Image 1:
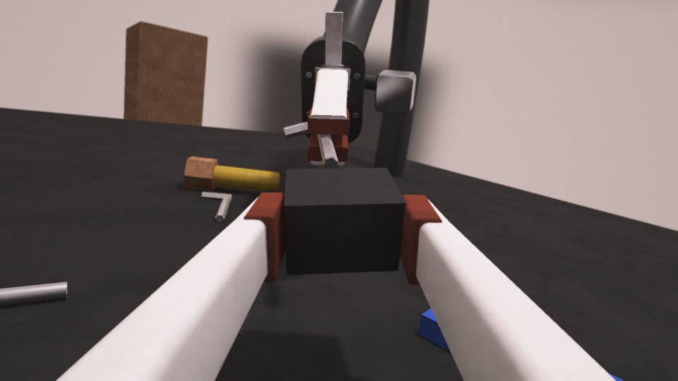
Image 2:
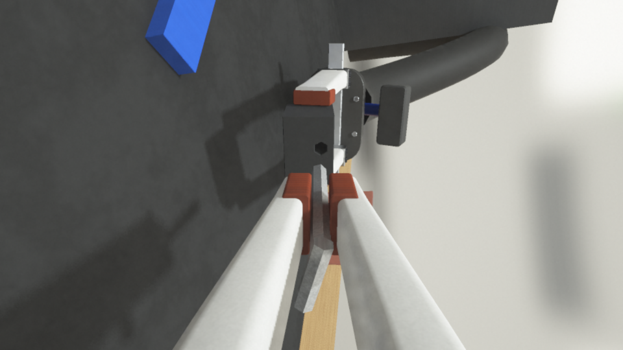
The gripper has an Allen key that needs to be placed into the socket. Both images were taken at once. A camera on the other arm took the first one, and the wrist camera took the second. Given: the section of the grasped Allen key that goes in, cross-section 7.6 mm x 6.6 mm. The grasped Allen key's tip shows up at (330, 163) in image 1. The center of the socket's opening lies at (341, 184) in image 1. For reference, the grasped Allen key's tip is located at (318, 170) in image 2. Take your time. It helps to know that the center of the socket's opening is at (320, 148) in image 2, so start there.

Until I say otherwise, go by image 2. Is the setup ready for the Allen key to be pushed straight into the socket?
No. Roll the Allen key 15° counterclockwise, as seen from its rear end. Move the Allen key 1.1 mm right and 2.5 mm to the near side. Then slide it straight in.
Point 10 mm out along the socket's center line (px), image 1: (339, 175)
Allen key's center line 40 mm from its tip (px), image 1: (324, 137)
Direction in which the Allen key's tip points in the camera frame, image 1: [0.11, 0.44, -0.89]
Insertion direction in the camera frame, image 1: [0.10, 0.43, -0.90]
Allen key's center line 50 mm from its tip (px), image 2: (320, 222)
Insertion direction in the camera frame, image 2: [0.02, -0.40, 0.92]
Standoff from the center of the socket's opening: 27.1 mm
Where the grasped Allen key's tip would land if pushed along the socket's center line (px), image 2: (318, 152)
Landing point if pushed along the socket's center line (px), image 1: (335, 186)
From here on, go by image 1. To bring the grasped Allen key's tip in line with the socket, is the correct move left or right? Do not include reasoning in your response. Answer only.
Right
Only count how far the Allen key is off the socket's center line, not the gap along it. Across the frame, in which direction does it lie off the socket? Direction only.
left
